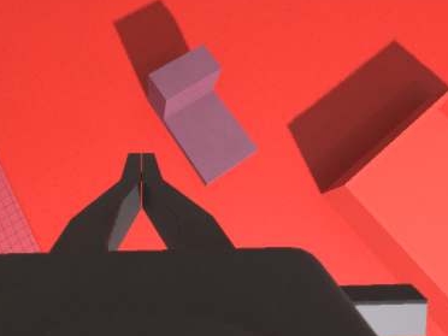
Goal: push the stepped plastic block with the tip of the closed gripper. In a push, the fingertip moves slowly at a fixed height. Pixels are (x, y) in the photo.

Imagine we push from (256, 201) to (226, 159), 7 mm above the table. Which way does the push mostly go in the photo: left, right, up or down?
up

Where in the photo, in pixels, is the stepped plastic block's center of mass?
(191, 102)

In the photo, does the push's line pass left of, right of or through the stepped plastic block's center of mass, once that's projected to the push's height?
Through it

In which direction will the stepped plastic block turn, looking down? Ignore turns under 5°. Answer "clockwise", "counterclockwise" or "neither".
neither
